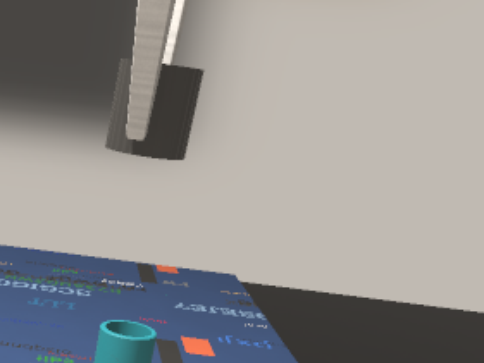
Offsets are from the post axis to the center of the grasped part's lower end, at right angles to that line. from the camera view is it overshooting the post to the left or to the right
to the left
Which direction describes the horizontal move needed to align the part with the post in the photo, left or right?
Right
